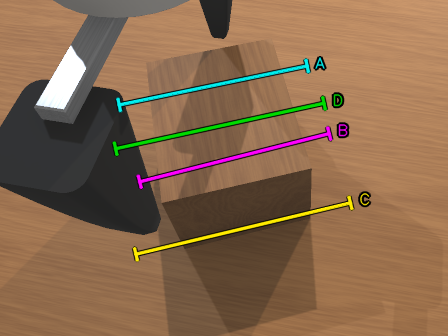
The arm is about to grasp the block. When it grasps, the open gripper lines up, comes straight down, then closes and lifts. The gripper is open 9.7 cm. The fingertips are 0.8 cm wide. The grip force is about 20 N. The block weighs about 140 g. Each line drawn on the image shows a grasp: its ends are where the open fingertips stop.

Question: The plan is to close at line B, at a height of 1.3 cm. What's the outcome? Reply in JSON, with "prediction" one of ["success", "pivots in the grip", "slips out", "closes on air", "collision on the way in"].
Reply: {"prediction": "success"}
